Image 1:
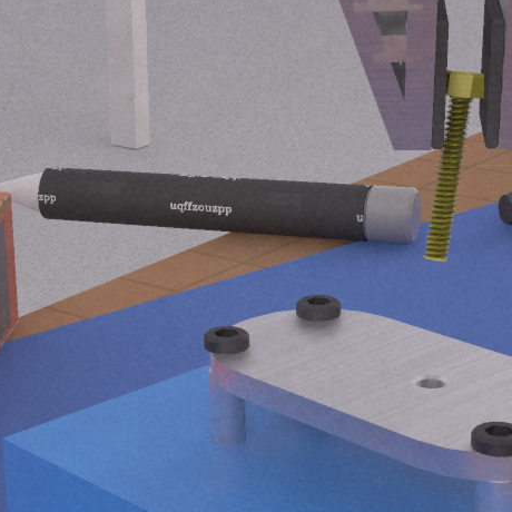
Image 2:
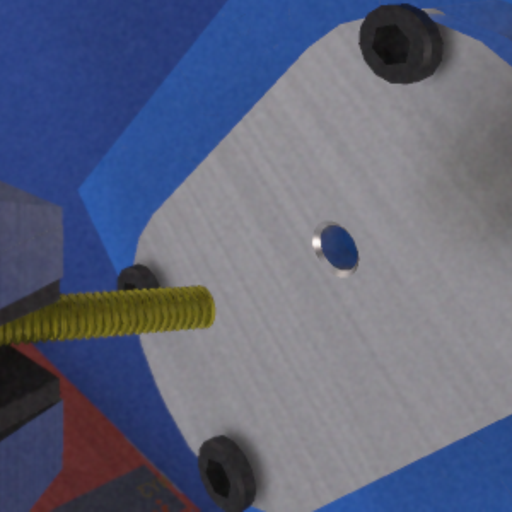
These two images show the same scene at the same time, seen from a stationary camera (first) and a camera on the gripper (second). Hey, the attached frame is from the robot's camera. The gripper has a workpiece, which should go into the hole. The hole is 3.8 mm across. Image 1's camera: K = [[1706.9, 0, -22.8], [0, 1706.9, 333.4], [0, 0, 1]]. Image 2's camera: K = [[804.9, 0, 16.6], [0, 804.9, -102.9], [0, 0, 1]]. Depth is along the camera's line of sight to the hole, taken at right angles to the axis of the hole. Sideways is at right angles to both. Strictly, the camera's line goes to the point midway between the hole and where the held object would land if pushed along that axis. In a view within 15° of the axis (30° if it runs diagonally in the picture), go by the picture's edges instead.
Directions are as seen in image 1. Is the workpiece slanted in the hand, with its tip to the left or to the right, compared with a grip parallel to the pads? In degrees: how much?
left, 8°
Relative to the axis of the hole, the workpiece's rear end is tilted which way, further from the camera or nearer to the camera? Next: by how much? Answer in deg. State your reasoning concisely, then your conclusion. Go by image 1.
If it were straight, the workpiece would be seen about 72° from end-on
It's seen about 82° from end-on
Its rear end leans 82 - 72 = 10° further from the camera, so its tip points nearer to the camera
Final answer: further, 10°
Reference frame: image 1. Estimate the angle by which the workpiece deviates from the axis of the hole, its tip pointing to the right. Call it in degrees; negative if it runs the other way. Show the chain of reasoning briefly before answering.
Tip at [435, 259]
20 mm back along its center line: [460, 98]
If it were straight, that would be at [439, 101]
The difference has a component of 21.0 px to the right
At about 8.54 px/mm, that's 21.0 / 8.54 = 2.5 mm
Its rear end leans asin(2.5 / 20) = 7° that way, so its tip points to the left
Final answer: -7
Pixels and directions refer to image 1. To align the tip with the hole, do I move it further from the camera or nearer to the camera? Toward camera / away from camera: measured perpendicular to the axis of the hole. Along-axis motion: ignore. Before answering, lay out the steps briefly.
Image 1: tip at [435, 259], hole at [430, 381]
Image 2: tip at [204, 306], hole at [335, 248]
Let g be the gap along the axis, d the offset away from image 1's camera, and s the offset to the right in image 1
s ≈ 0.1 mm
In image 1 it looks 15.3 mm out along the axis: 0.93 g + 0.38 d = 15.3
In image 2 it looks 0.6 mm across the axis (down is positive): -0.61 d - 0.79 s = 0.6
Solving: g = 16.9 mm, d = -1.1 mm
Final answer: further
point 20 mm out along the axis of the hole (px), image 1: [435, 233]
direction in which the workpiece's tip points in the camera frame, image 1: [-0.10, 0.97, 0.22]
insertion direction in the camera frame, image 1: [0.07, 0.93, 0.35]
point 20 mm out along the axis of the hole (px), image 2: [164, 310]
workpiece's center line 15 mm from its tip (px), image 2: [23, 320]
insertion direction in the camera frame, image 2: [0.85, 0.00, 0.53]
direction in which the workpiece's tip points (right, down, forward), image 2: [0.91, 0.13, 0.38]
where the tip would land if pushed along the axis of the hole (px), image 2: [347, 253]
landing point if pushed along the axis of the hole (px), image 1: [431, 384]
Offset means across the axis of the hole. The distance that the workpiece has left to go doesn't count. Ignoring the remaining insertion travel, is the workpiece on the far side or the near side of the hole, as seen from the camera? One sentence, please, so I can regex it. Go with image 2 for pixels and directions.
It is on the near side.
